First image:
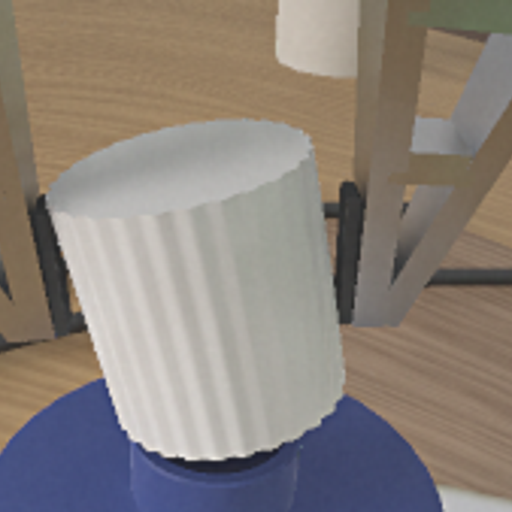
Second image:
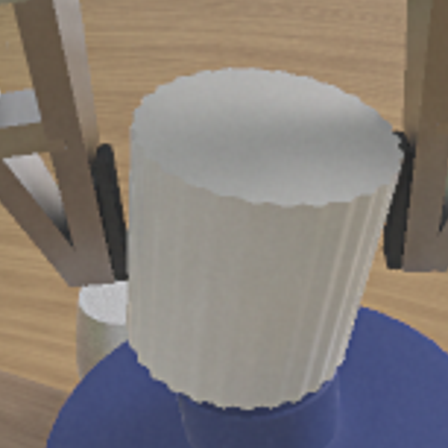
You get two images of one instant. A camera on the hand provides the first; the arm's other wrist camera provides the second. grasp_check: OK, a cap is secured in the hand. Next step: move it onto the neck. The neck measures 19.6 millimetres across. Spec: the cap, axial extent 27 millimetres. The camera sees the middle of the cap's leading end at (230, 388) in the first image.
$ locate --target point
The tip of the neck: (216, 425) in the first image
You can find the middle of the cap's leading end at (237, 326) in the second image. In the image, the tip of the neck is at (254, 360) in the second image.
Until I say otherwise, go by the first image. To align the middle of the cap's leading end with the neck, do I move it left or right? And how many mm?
Left, 1.4 mm

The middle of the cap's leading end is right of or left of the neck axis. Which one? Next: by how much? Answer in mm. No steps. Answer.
Right, 1.4 mm

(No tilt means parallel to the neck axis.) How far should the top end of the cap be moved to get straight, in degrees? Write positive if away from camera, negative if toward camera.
-4°

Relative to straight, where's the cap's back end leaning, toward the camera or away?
It's leaning away from the camera.

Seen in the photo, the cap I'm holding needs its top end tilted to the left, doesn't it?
No
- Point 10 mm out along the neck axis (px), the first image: (218, 355)
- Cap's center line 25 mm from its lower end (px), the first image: (181, 180)
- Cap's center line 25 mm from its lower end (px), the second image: (266, 144)
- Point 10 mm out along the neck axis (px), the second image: (245, 294)
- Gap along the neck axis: 5.4 mm
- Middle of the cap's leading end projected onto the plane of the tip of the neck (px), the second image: (242, 361)
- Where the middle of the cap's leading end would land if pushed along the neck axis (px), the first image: (228, 425)

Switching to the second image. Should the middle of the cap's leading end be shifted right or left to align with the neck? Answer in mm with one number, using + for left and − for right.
-1.4
